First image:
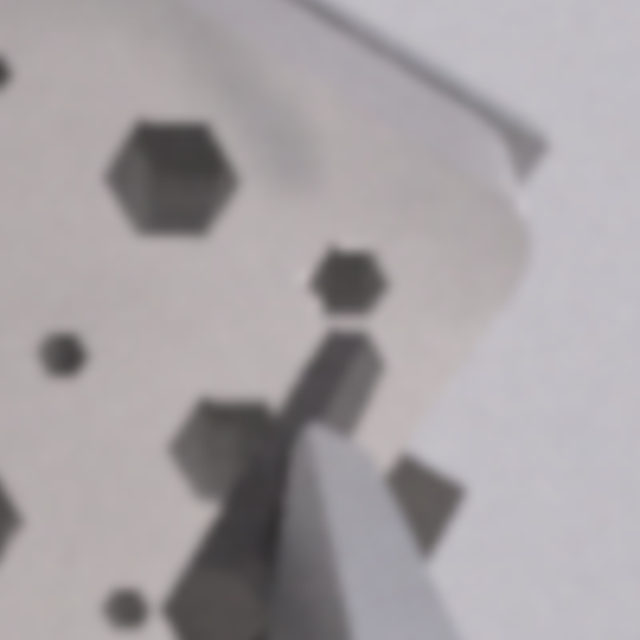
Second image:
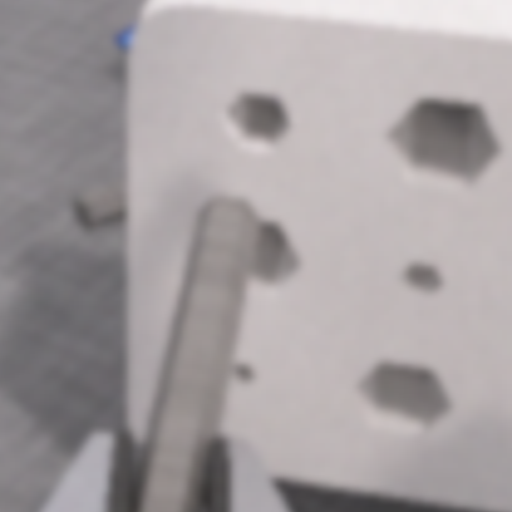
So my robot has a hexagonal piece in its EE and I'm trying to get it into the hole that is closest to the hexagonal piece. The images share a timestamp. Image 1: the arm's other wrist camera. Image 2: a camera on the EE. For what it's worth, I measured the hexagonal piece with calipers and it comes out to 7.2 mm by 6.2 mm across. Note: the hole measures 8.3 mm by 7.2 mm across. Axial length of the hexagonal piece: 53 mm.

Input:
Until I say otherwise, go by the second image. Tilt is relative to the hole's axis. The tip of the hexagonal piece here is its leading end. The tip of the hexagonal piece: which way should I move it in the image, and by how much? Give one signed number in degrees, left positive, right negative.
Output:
-3°
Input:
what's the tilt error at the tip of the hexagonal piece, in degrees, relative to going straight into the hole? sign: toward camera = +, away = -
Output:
+10°
